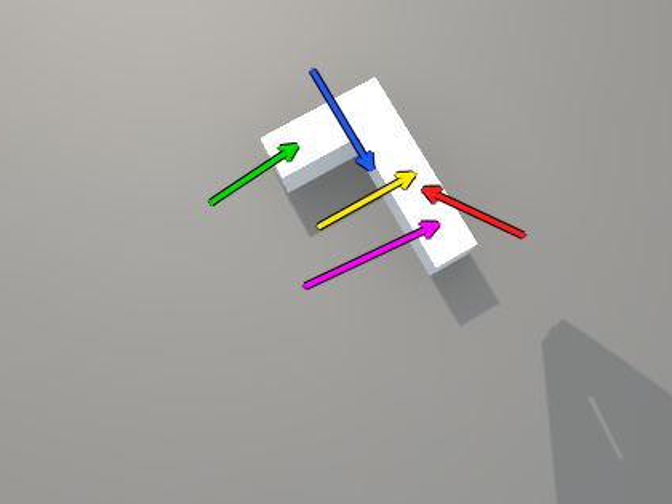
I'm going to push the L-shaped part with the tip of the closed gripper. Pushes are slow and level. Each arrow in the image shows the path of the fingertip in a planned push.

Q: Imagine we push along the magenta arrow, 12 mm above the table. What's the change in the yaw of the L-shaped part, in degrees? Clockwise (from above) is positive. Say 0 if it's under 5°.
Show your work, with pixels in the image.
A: The push goes from (306, 285) to (436, 224).
In the image, it goes mostly right.
The center of mass is at (374, 168).
The push's line passes below the center of mass.
Pushing right, below the center of mass, turns it counterclockwise.
Answer: -21
